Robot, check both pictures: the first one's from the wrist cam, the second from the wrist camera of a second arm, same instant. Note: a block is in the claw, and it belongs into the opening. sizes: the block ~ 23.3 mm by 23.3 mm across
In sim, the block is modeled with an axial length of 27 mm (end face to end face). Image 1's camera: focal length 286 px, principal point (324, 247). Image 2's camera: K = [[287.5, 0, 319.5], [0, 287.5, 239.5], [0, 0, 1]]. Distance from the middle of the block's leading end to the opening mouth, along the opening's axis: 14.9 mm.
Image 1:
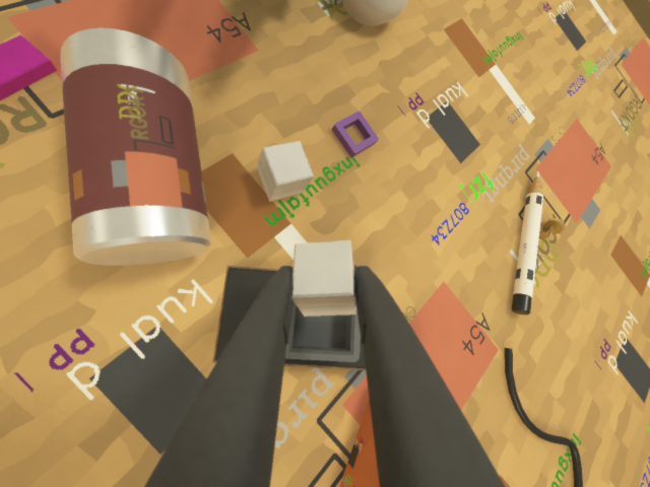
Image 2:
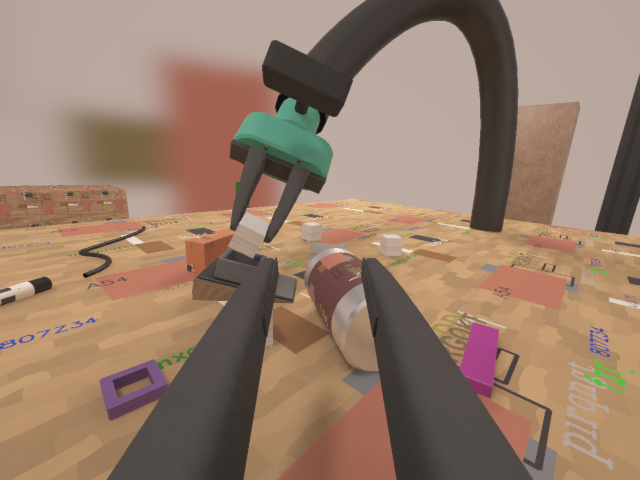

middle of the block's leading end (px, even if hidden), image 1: (330, 291)
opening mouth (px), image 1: (323, 320)
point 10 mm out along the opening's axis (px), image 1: (326, 320)
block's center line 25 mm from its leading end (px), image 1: (322, 269)
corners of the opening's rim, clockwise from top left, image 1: (297, 289), (353, 293), (350, 352), (292, 348)
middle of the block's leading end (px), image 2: (243, 246)
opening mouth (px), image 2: (244, 257)
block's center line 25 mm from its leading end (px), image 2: (254, 225)
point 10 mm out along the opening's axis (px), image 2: (246, 247)
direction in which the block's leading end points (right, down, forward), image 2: [-0.50, 0.74, 0.45]
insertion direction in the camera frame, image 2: [-0.27, 0.93, 0.24]
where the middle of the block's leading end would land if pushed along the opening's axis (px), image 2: (240, 261)
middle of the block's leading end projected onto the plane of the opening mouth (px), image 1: (326, 293)
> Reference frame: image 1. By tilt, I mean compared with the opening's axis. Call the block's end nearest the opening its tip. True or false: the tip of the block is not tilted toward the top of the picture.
True
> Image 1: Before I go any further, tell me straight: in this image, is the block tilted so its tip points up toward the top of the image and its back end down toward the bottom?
No
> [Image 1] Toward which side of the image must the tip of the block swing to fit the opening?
Left
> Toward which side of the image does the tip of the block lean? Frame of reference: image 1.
Right
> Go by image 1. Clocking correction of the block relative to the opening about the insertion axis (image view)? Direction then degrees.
CW 3.9 deg
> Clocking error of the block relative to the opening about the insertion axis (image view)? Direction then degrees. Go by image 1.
CCW 3.9 deg
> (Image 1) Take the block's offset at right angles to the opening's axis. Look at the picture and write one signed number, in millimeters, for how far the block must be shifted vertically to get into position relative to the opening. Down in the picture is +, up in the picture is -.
+13.4 mm
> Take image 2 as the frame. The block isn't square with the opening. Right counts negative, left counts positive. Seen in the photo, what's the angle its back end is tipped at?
-12.1°
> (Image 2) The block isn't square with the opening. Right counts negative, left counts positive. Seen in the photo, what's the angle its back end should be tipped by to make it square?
12.1°
